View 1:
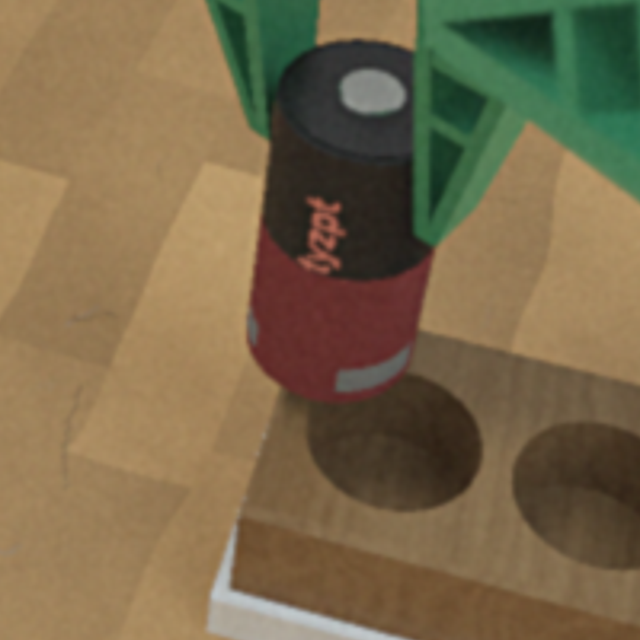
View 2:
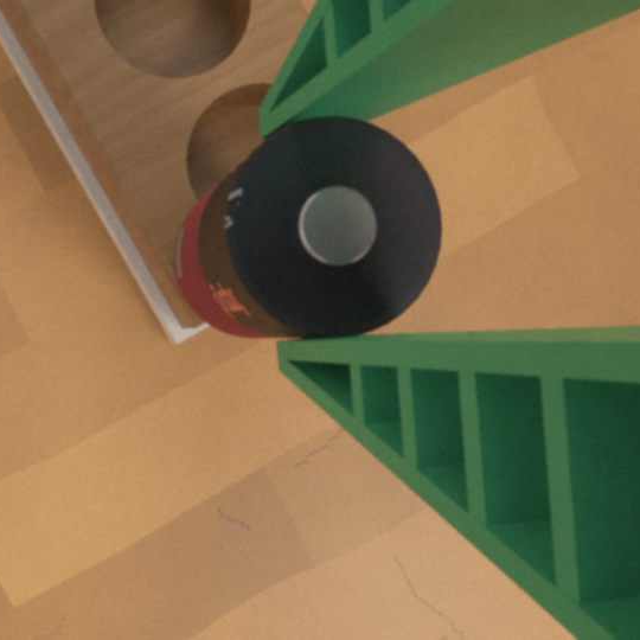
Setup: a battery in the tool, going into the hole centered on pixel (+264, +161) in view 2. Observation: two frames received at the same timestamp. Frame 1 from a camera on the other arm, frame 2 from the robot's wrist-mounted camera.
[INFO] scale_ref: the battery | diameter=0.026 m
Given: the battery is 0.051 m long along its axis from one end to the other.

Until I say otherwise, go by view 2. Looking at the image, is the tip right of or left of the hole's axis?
Left
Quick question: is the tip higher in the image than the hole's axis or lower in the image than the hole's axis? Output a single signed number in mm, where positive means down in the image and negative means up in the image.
17.2
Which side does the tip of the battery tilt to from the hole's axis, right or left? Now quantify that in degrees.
0.0°
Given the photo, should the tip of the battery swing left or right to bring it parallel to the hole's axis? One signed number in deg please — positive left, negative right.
0.0
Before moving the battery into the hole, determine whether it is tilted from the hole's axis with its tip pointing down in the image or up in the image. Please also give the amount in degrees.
0.2° down
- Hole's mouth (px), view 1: (394, 438)
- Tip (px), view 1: (329, 337)
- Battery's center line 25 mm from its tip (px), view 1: (348, 224)
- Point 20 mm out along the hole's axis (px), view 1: (413, 351)
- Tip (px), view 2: (252, 259)
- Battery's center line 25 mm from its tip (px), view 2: (286, 245)
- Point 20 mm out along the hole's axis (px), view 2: (291, 139)
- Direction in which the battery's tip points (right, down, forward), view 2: [-0.10, 0.02, 0.99]
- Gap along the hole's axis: 5.5 mm
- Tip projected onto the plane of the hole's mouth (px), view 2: (245, 262)
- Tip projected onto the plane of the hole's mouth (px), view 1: (325, 361)
